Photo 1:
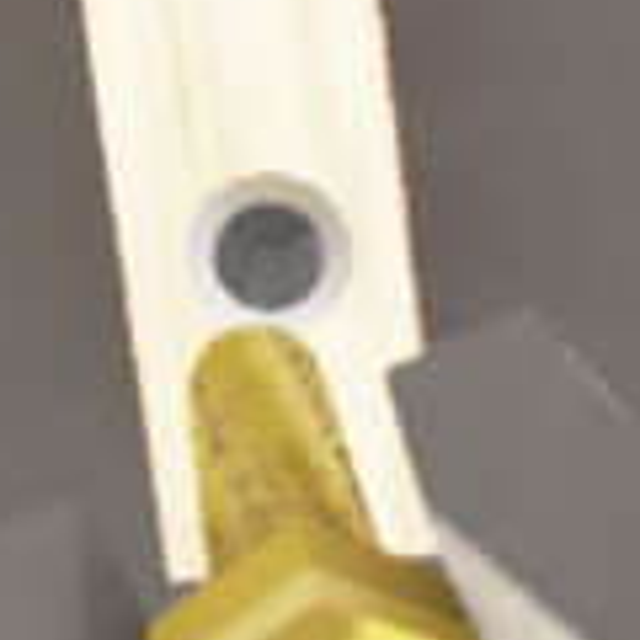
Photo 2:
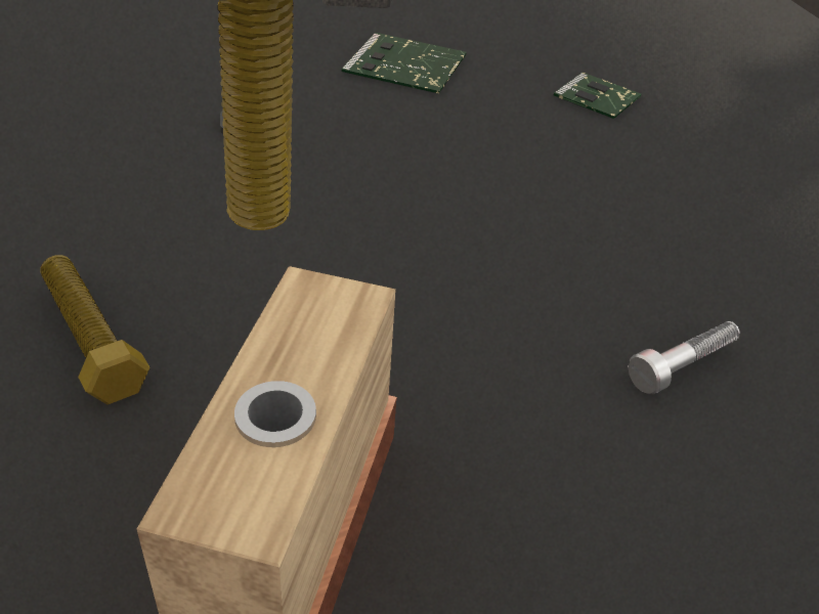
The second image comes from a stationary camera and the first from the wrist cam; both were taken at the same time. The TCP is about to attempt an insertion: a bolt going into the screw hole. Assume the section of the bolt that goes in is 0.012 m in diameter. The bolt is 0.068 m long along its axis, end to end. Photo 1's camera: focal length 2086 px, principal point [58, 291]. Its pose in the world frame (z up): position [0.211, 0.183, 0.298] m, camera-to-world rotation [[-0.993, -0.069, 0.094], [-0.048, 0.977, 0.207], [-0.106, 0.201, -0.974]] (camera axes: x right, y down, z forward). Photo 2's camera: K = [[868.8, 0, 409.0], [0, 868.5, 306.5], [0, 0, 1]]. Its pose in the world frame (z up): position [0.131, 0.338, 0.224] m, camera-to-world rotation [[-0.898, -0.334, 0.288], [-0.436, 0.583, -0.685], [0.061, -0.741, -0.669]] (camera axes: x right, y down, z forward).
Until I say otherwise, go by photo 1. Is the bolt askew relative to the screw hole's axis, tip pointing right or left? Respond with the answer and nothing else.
Left

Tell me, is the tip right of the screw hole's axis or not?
No

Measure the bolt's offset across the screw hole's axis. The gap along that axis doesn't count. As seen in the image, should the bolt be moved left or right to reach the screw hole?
Right

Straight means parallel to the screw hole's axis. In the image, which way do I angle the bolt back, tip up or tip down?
Tip down

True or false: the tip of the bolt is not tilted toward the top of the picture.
False
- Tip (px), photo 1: [255, 386]
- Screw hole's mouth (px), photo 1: [268, 257]
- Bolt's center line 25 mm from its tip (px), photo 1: [277, 487]
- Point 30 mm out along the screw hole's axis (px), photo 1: [266, 314]
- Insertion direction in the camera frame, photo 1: [0.11, -0.20, 0.97]
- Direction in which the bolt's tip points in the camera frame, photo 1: [0.02, -0.26, 0.97]
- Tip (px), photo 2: [258, 211]
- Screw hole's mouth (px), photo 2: [275, 410]
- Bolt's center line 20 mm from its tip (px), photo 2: [257, 123]
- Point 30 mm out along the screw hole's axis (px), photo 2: [269, 316]
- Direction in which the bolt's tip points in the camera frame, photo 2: [-0.11, 0.68, 0.72]
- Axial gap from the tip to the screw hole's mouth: 57.4 mm
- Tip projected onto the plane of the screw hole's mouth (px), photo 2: [272, 410]
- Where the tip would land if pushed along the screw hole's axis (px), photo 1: [262, 260]
